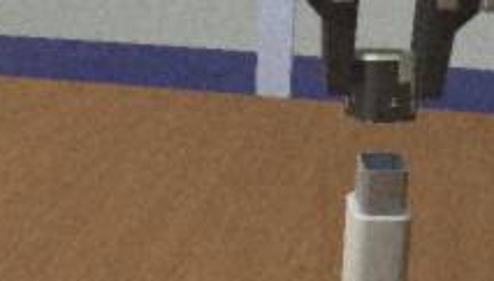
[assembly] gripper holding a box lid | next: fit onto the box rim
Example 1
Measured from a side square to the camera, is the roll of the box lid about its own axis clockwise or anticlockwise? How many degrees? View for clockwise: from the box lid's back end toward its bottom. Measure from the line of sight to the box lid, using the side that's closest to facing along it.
anticlockwise, 23 degrees
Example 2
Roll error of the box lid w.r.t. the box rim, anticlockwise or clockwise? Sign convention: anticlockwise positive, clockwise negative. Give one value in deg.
13
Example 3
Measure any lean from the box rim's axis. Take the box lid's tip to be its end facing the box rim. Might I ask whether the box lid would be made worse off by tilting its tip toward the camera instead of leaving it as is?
Yes
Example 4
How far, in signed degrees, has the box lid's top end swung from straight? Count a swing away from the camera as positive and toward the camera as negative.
+6°
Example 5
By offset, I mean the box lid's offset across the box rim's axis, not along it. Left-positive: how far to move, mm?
-2.1 mm
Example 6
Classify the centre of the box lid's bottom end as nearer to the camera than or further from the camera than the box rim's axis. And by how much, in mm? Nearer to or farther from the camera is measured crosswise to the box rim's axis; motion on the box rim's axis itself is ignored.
Hard to tell from this view: somewhere between 2.0 mm nearer and 9.0 mm further. I'd look again from closer, or from another side.
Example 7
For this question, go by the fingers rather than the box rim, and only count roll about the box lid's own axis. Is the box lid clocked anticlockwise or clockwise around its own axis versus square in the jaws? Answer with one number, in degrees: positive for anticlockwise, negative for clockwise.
13
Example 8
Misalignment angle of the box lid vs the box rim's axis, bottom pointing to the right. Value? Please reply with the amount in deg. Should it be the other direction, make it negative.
4
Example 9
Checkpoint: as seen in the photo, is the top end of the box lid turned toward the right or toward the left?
left
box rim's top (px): (382, 161)
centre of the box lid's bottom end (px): (379, 116)
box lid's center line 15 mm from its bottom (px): (380, 73)
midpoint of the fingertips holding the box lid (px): (379, 87)
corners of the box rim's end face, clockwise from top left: (356, 151), (399, 152), (410, 172), (364, 171)
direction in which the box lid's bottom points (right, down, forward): [-0.02, 0.99, 0.17]
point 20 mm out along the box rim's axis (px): (386, 106)
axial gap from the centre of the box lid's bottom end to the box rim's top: 16.3 mm
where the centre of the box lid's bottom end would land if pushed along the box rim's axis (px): (376, 161)
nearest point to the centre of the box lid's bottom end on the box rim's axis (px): (386, 116)
